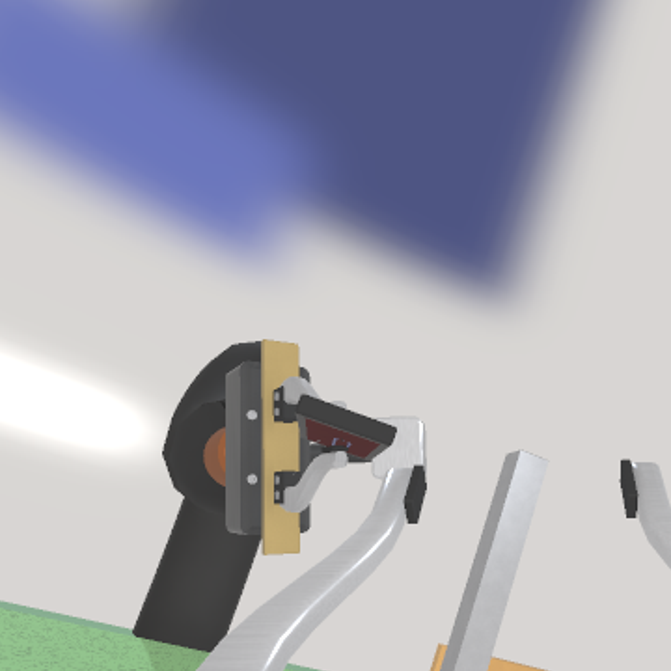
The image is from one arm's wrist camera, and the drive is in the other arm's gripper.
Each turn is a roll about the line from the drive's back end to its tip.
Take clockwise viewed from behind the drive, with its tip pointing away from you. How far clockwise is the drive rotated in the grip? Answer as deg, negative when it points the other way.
-19
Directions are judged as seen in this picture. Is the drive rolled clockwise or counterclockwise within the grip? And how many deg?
clockwise, 19°
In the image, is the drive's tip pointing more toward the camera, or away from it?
toward
